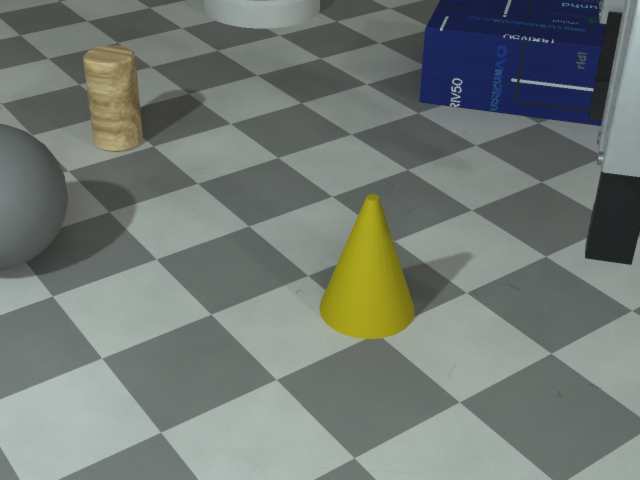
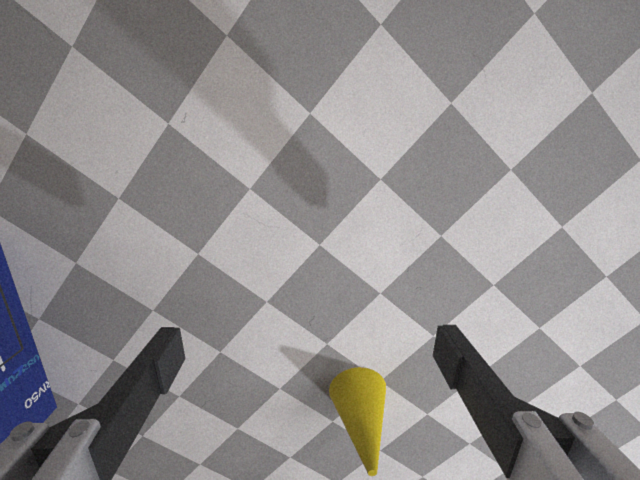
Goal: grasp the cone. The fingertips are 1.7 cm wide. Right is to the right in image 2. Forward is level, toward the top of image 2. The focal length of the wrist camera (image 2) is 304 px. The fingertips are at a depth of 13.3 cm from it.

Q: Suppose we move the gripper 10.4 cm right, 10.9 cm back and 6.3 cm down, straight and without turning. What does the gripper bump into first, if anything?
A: The cone

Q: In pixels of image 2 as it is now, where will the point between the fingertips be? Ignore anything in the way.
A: [447, 401]

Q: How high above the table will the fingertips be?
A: -0.2 cm
